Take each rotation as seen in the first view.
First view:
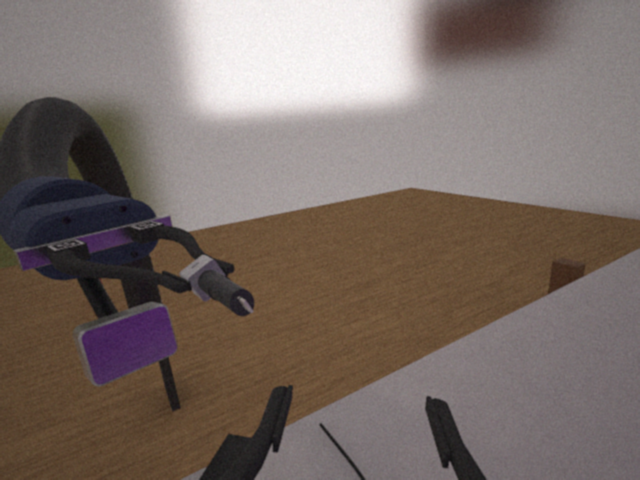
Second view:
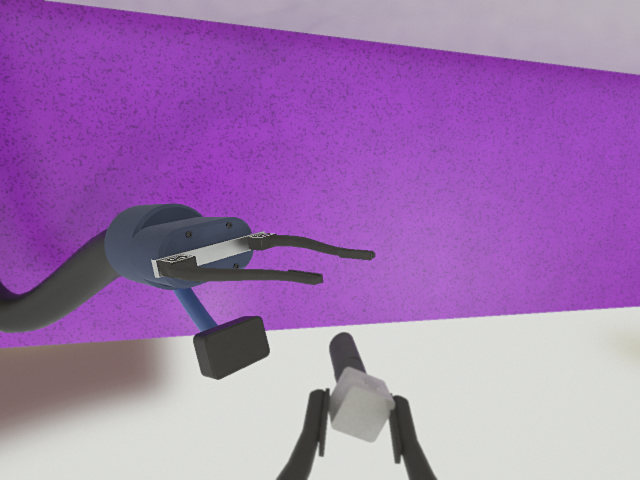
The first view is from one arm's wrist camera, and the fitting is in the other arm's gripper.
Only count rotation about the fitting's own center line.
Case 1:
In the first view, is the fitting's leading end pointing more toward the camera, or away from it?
Toward
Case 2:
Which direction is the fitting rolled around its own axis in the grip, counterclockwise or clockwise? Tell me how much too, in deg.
24 degrees counterclockwise
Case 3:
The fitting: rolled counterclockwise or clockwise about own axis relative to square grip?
Counterclockwise
